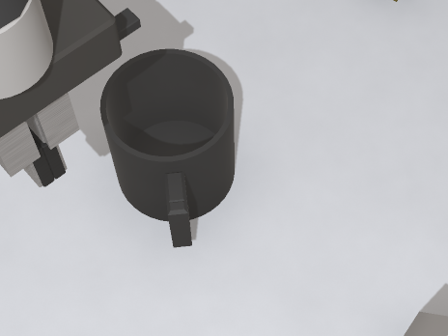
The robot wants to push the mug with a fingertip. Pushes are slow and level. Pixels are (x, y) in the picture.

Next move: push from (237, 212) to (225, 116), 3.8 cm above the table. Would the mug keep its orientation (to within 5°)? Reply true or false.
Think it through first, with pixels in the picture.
In the picture, it goes mostly up.
The center of mass is at (173, 151). Projected to the push's height, it's at (172, 147).
The push's line passes right of the center of mass.
Pushing up, right of the center of mass, turns it counterclockwise.
Answer: false
